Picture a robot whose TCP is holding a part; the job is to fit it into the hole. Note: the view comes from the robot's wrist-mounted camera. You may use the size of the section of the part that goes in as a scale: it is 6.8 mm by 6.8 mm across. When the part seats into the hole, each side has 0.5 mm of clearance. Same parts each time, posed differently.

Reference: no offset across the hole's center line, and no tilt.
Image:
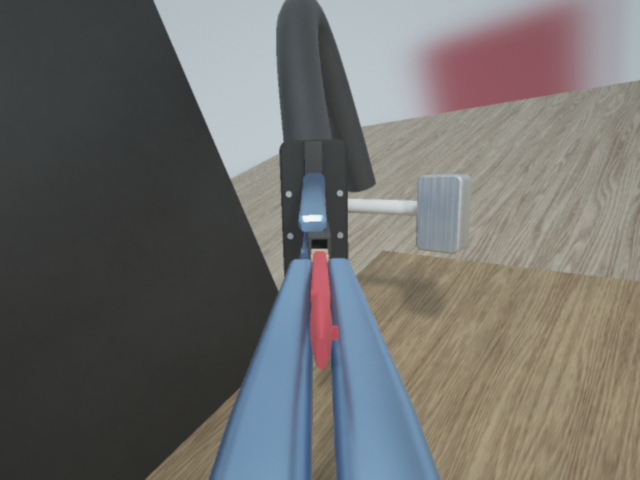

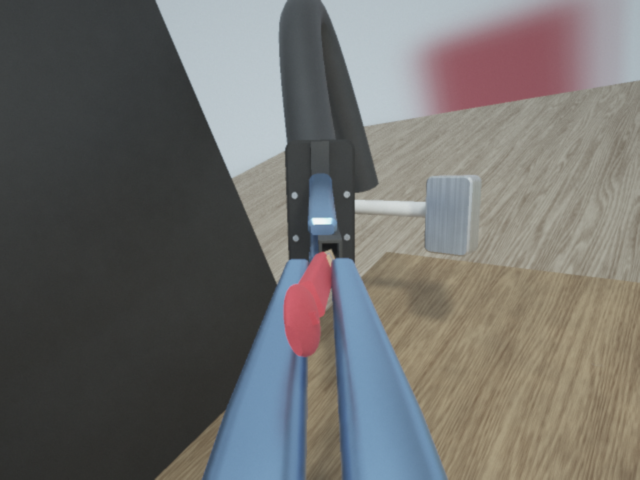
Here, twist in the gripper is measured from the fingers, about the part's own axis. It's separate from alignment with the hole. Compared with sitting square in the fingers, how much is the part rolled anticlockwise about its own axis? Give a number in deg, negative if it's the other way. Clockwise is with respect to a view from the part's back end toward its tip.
+22
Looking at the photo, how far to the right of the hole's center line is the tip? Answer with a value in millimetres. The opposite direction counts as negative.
-2
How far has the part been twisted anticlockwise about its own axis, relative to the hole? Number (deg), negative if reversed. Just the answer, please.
+22
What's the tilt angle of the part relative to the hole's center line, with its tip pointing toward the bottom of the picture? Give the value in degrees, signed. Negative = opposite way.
+3
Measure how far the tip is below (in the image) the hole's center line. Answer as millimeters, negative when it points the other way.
+1

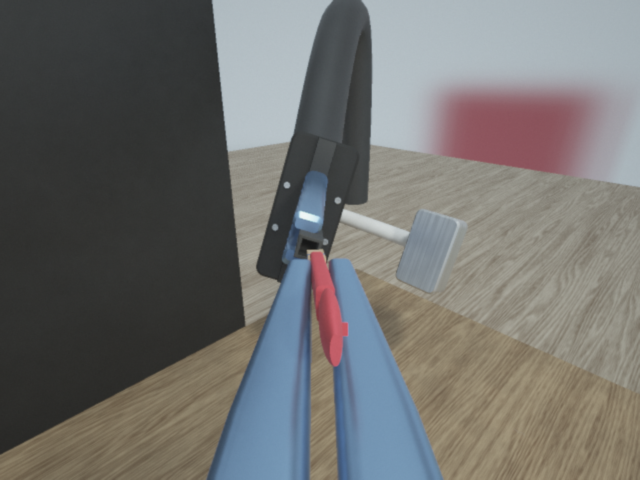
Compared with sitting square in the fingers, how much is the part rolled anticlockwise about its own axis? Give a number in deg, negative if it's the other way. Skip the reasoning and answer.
0
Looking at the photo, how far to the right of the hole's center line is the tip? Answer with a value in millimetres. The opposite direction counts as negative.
+3
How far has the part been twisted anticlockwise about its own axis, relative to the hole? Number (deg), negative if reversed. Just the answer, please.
+18
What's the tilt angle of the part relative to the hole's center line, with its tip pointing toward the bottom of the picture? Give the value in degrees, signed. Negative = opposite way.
+1
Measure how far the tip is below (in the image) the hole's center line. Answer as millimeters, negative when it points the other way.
+2

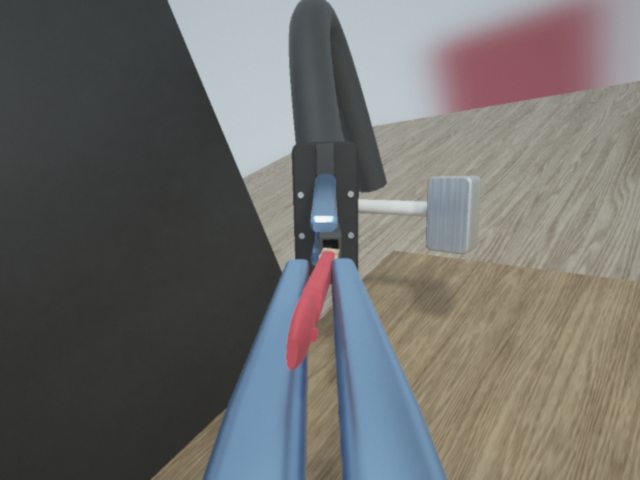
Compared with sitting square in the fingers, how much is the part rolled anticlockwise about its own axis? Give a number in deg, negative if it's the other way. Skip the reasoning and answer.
-6
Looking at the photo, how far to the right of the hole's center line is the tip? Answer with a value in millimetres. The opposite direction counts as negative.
0
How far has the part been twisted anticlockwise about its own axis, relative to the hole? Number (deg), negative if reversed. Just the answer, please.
-6
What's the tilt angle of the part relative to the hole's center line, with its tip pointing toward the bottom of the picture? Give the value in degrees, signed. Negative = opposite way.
0
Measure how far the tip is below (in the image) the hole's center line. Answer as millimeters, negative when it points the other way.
-1

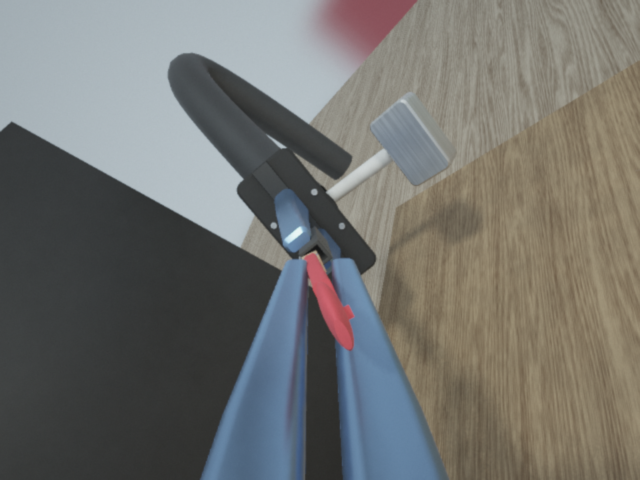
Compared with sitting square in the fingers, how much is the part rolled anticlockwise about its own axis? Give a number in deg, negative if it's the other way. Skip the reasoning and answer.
+24
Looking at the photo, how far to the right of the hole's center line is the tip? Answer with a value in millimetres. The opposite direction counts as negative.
-2
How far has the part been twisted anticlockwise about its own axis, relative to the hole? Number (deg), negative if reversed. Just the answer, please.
-14
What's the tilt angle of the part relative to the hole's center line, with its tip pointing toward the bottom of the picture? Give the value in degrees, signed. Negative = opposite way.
+3
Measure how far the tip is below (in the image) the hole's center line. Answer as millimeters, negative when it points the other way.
0
